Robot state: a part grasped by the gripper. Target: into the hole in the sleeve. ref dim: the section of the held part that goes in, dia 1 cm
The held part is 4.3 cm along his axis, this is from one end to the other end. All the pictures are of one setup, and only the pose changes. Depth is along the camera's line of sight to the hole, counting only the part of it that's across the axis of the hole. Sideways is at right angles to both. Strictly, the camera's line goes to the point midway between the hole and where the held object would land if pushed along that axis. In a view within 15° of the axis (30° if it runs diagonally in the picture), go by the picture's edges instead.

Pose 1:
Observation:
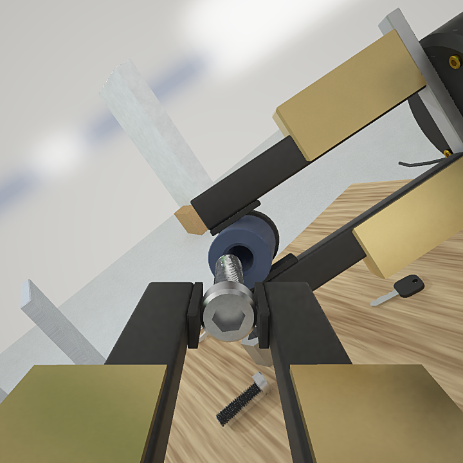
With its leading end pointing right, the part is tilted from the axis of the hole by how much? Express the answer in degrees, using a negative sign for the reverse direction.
-8.6
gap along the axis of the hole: 2.0 mm

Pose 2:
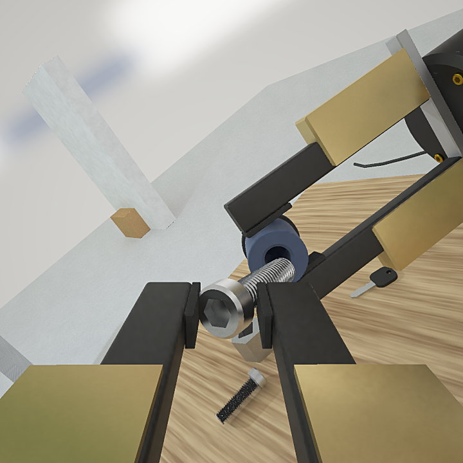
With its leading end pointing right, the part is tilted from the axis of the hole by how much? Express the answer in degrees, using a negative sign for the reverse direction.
28.7
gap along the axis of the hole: 14.0 mm

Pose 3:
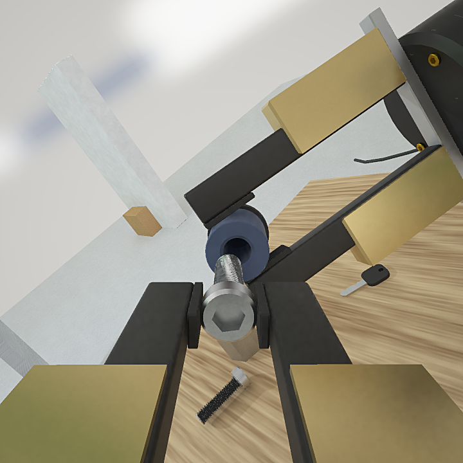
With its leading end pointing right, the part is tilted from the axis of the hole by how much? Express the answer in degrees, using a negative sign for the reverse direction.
-2.0
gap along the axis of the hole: 2.3 mm

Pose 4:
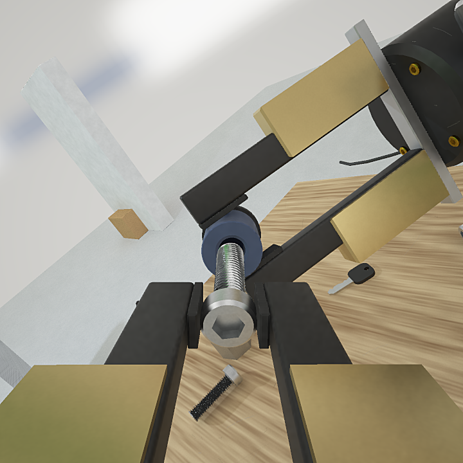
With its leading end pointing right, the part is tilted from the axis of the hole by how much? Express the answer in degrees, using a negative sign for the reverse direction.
1.2
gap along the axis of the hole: 9.6 mm
